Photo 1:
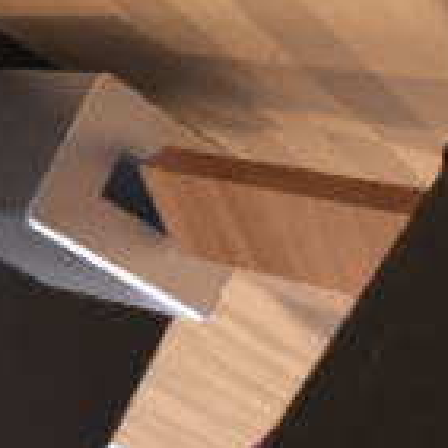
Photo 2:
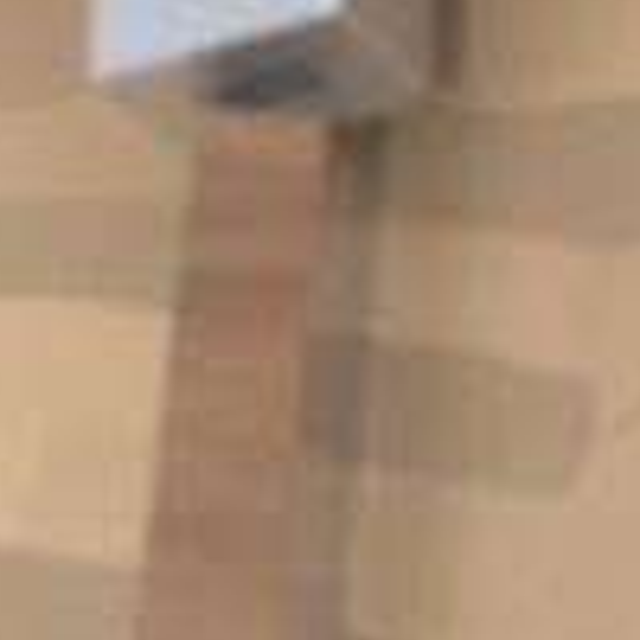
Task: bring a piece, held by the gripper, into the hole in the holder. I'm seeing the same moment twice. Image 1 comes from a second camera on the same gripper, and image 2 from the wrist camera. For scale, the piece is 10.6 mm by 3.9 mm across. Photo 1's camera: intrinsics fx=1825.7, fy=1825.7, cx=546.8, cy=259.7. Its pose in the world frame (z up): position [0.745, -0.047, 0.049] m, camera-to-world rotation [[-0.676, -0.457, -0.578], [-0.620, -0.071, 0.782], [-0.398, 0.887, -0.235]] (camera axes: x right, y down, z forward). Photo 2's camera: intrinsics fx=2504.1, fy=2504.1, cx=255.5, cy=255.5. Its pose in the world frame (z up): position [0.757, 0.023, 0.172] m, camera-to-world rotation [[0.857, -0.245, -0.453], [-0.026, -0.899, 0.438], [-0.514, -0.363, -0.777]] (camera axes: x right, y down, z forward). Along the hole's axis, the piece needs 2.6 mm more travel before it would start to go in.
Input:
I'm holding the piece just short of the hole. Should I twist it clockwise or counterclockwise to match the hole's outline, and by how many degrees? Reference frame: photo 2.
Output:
Counterclockwise, 31 degrees.

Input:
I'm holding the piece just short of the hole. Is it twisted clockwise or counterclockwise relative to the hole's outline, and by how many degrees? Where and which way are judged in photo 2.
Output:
Clockwise, 31 degrees.

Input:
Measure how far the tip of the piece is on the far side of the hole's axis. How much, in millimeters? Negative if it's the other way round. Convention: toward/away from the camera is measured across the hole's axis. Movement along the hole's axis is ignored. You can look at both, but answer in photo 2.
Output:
0

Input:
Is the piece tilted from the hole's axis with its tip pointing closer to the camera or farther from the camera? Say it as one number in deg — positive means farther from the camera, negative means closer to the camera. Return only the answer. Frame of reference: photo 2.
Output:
-3

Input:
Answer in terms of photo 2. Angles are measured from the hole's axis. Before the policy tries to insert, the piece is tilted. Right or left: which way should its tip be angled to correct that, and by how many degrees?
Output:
Left, 5 degrees

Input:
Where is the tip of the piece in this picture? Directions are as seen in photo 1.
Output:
(172, 199)

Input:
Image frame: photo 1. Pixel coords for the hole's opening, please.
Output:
(157, 200)

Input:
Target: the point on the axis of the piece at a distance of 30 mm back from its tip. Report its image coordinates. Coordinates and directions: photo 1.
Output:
(359, 238)

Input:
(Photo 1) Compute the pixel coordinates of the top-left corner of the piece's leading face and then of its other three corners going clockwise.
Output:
(136, 165), (166, 145), (206, 233), (177, 253)

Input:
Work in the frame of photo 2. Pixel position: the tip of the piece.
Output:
(262, 121)

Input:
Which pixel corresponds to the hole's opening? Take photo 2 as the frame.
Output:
(261, 91)

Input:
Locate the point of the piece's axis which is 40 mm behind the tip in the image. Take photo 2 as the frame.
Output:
(210, 593)

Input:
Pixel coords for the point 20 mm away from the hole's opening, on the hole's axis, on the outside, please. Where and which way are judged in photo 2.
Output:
(256, 313)

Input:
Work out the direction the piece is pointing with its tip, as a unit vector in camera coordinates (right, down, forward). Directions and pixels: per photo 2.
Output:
[0.10, -0.92, 0.37]

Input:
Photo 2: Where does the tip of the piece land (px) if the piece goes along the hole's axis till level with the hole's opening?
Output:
(262, 93)

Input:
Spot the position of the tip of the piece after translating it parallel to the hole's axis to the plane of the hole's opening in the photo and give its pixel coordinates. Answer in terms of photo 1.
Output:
(159, 198)
